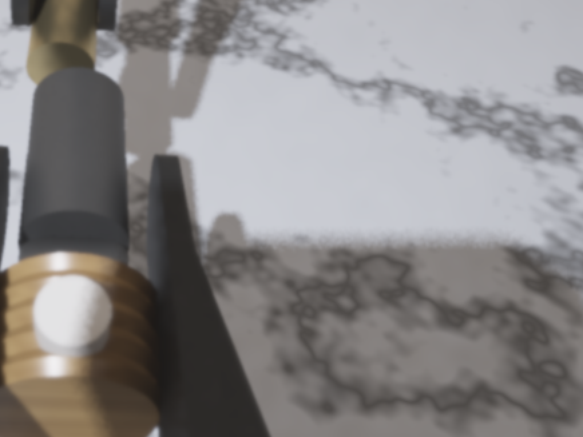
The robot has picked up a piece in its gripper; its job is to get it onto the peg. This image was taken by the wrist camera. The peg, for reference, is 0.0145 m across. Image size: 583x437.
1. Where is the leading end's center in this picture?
[78, 100]

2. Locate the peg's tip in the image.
[60, 68]

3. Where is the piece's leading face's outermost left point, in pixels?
[32, 97]

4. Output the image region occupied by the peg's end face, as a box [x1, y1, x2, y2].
[25, 42, 95, 93]

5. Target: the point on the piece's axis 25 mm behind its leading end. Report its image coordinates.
[75, 199]

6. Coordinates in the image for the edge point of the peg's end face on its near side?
[62, 42]

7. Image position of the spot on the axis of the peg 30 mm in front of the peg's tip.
[49, 184]

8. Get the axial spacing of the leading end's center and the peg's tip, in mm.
6 mm

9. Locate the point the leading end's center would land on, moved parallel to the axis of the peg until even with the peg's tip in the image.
[79, 78]

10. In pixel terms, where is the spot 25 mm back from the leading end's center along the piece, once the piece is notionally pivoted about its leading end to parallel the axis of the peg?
[71, 201]

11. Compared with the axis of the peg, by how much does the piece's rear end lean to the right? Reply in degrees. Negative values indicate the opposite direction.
1

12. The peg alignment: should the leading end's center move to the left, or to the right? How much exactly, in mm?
Left, 4 mm

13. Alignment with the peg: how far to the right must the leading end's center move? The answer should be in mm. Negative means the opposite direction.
-4

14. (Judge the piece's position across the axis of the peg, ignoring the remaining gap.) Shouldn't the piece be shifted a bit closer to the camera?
Yes

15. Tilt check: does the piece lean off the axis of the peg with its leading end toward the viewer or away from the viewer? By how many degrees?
Away, 1°
